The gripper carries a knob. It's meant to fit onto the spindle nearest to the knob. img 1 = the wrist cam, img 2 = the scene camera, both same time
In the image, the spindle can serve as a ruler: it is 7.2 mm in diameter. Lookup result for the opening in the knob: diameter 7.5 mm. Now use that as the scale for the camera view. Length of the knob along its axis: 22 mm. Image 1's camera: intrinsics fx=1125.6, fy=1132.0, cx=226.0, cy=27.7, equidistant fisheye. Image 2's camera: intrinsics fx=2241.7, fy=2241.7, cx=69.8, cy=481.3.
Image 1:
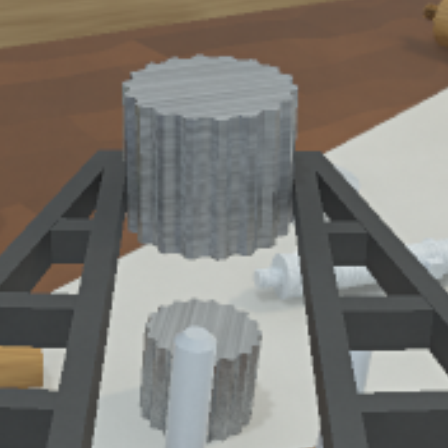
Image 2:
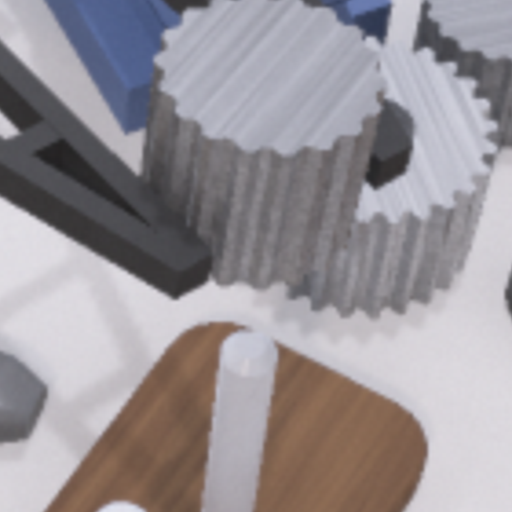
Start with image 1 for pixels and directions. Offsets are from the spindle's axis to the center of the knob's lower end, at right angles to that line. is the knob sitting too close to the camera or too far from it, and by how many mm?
too close to the camera, 3.8 mm

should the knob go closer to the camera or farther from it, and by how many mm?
farther from the camera, 3.8 mm

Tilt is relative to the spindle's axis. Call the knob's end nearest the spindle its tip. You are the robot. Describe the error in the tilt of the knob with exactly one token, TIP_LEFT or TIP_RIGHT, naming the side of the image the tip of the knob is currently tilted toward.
TIP_RIGHT

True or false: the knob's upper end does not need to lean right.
false
